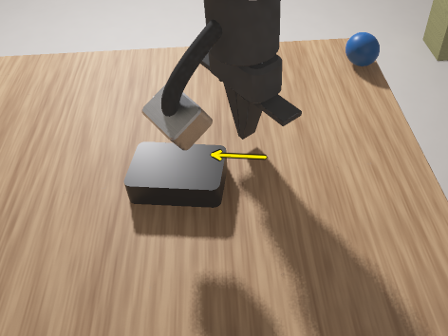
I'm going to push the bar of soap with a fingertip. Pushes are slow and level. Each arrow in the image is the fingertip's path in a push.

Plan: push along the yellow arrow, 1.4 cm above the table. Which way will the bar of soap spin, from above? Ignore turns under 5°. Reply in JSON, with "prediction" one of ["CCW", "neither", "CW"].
{"prediction": "CCW"}
